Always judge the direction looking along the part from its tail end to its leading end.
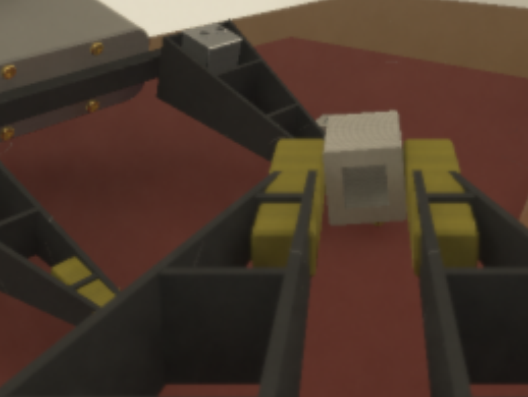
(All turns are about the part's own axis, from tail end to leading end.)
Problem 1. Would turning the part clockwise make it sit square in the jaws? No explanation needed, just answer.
Yes
